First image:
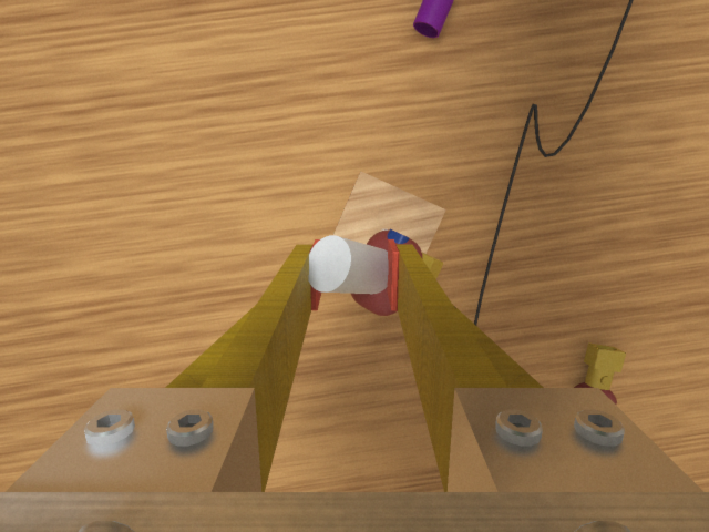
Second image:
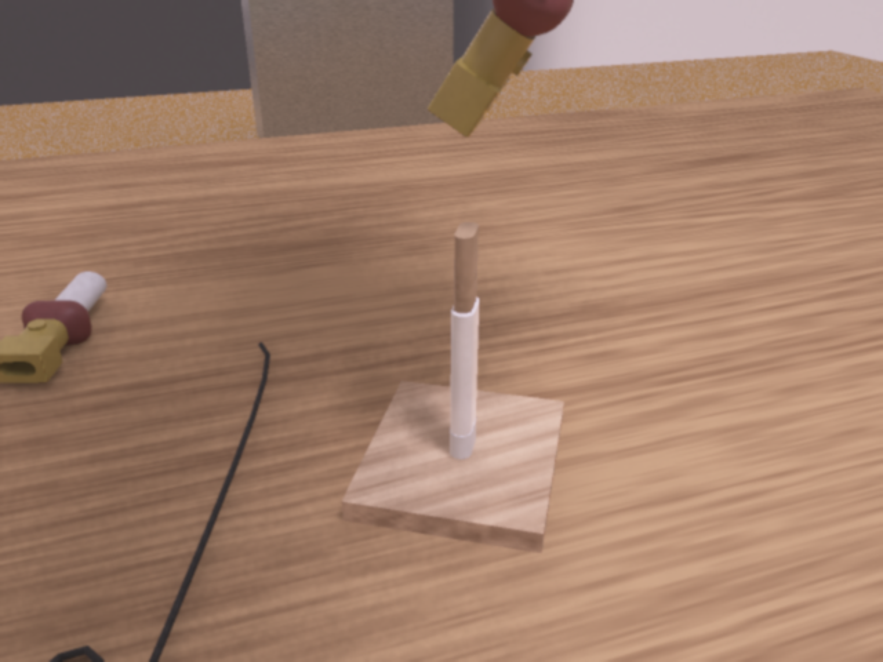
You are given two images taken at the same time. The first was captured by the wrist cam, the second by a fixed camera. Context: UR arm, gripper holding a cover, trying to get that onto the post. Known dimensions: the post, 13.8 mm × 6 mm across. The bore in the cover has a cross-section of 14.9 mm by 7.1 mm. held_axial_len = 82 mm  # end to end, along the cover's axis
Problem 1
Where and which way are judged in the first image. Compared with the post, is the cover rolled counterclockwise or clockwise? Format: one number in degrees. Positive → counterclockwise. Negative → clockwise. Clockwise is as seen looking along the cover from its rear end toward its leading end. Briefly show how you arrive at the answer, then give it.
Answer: Across its leading end, its midline runs from (408, 300) to (430, 255)
Matched to the post, that would run from (408, 300) to (429, 255)
So it's rolled about 1° clockwise
So: -1

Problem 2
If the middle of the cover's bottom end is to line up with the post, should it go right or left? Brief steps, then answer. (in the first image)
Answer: Leading end at (419, 278), post at (401, 253)
Gap along the axis ≈ 33.7 mm
Pushed straight on, it lands at (406, 266)
Its miss has a component of 4.7 px right
Scale that way ≈ 1.9 px/mm
Offset = 4.7 / 1.9 = 2.5 mm
So: left

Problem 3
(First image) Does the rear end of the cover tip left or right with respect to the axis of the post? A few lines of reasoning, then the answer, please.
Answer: Leading end at (419, 278)
50 mm back along its center line: (374, 271)
If it were straight, that would be at (450, 305)
The difference has a component of 72.3 px left
At about 2.96 px/mm, that's 72.3 / 2.96 = 24.4 mm
Its rear end leans asin(24.4 / 50) = 29° that way, so its leading end points right
So: left

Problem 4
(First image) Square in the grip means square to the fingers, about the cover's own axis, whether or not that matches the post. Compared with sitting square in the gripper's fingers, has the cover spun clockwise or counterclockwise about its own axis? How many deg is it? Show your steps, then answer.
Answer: Across its leading end, its midline runs from (408, 300) to (430, 255)
Square in the fingers, that would run from (419, 303) to (418, 253)
So it's rolled about 28° clockwise
So: clockwise, 28 deg

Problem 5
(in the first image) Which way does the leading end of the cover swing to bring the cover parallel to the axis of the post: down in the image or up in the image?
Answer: up

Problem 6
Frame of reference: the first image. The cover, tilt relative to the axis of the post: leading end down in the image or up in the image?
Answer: down

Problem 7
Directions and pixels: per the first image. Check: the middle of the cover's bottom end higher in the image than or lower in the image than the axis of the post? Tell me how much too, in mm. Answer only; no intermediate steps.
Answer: lower, 7.0 mm

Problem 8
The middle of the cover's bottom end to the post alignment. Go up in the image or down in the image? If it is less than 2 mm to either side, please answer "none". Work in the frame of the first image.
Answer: up

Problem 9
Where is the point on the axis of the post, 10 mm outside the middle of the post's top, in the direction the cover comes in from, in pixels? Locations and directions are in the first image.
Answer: (404, 255)

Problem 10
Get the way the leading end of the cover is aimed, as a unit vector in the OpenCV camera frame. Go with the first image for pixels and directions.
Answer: [0.44, 0.07, 0.89]

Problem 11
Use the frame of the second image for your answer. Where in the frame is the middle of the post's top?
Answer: (466, 229)

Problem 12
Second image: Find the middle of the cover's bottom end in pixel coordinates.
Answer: (455, 115)

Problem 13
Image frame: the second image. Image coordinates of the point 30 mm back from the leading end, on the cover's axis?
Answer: (512, 25)

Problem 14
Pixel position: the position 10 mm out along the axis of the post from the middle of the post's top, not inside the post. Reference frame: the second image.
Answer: (467, 199)

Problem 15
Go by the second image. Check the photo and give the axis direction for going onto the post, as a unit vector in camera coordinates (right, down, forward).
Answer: [0.00, 0.87, 0.49]

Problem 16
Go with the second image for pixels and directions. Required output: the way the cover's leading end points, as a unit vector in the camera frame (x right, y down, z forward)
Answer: [-0.52, 0.68, 0.51]

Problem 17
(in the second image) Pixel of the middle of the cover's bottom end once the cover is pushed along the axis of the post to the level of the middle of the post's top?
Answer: (454, 222)

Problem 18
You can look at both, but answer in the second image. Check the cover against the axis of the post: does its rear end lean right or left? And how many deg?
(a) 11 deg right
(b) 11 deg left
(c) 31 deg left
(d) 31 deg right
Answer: d

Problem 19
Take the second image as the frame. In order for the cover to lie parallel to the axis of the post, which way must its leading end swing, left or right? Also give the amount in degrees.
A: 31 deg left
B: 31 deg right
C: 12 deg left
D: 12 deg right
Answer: B
